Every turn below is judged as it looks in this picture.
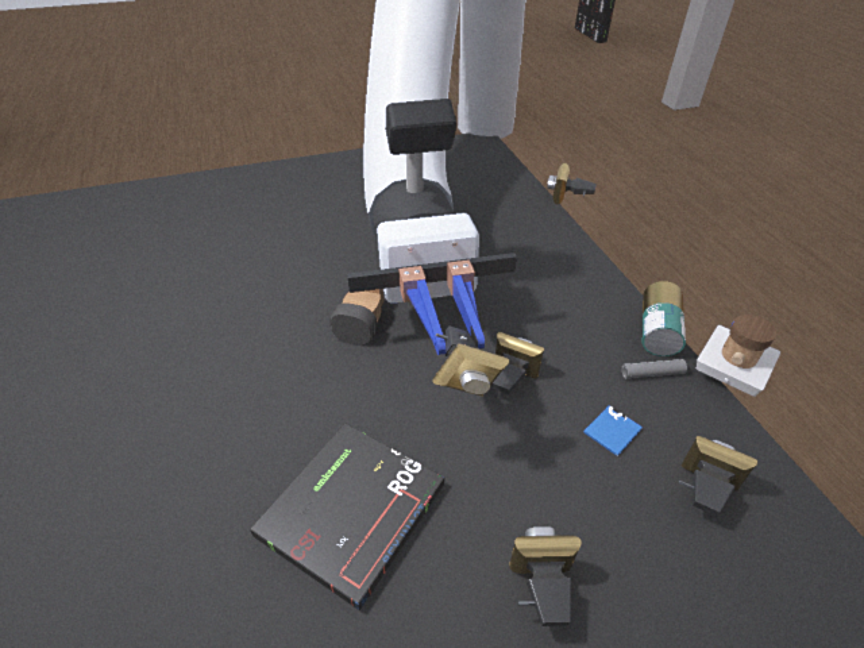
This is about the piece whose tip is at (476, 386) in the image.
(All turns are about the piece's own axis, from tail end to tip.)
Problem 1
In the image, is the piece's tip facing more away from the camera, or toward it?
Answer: Toward
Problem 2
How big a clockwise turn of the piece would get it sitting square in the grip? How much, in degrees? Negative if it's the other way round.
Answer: -30
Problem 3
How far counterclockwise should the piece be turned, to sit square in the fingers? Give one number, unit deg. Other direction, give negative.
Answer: 30
